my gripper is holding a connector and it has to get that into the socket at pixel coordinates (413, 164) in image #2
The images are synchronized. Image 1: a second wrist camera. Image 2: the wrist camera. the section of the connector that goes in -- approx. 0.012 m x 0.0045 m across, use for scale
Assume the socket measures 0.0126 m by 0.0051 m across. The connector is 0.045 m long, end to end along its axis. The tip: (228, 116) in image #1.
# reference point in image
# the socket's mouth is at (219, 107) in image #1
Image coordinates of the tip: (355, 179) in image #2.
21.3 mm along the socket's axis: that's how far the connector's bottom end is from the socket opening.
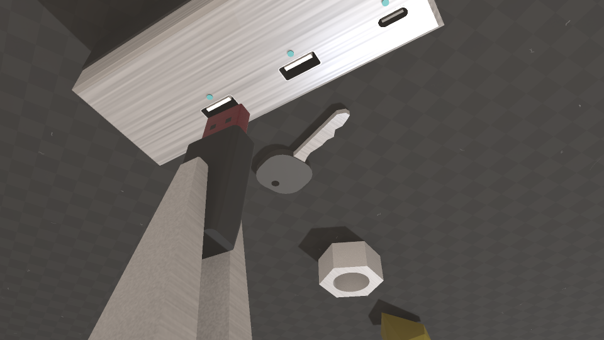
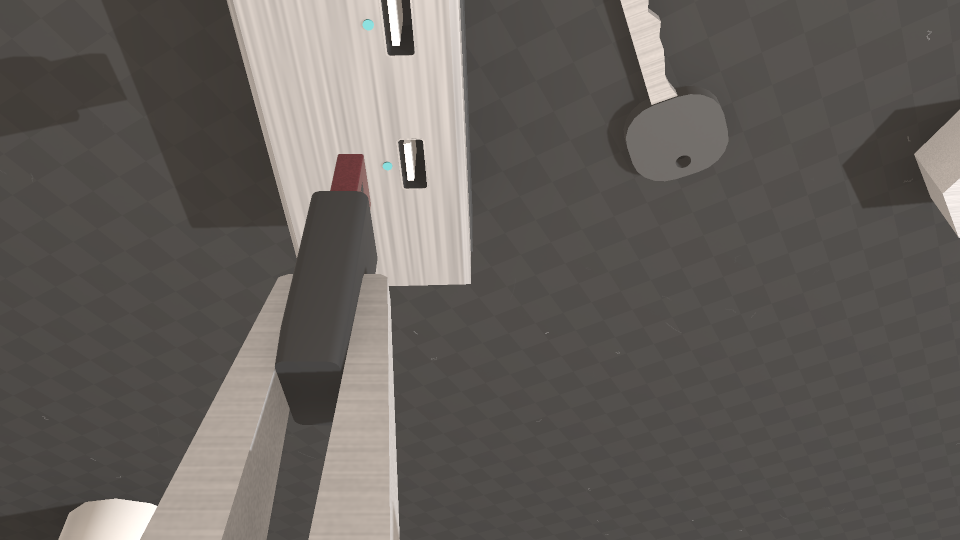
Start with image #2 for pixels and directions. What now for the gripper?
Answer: Tilt the connector's back end 3.4° closer to the camera, pivoting on its tip. Move the connector 10.6 mm right and 10.8 mm farther from the camera. Then slide it straight in.
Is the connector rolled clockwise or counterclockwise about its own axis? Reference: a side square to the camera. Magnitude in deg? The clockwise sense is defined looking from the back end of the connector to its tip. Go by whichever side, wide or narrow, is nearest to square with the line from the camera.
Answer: Counterclockwise, 15.0°
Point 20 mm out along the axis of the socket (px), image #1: (212, 148)
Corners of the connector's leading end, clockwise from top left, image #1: (207, 118), (241, 102), (250, 113), (216, 128)
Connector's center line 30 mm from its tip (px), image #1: (208, 195)
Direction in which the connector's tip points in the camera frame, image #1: [0.05, -0.72, 0.69]
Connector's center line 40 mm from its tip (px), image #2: (321, 364)
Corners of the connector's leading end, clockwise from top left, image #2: (337, 153), (363, 153), (371, 204), (347, 204)
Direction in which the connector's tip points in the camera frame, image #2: [0.01, -0.74, 0.67]
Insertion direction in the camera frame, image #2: [-0.02, -0.71, 0.71]
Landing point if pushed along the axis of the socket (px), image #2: (366, 113)
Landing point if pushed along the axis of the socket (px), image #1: (235, 73)
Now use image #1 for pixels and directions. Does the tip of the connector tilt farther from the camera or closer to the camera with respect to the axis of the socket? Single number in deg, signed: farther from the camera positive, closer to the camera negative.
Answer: -1.3
